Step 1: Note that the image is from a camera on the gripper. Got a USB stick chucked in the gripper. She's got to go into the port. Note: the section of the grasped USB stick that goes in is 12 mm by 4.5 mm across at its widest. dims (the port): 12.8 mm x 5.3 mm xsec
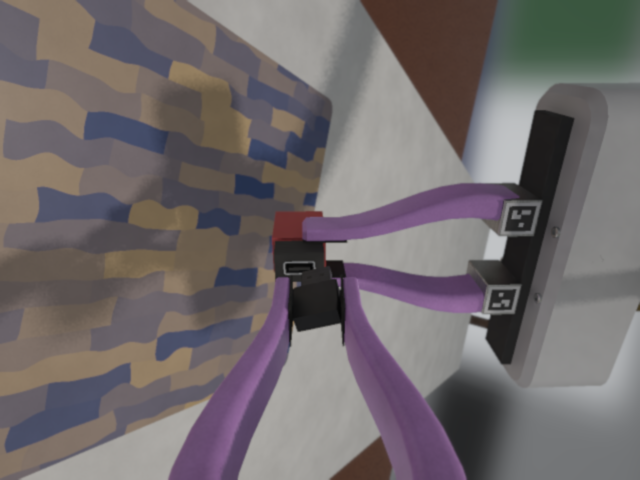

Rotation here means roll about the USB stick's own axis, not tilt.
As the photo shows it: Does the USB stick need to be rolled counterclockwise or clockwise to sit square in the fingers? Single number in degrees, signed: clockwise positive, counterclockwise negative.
15
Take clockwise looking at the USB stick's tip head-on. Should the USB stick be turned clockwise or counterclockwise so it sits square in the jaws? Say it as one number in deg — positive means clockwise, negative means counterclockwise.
-15
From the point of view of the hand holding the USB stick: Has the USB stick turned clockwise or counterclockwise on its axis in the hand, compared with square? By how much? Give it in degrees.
Counterclockwise, 15 deg
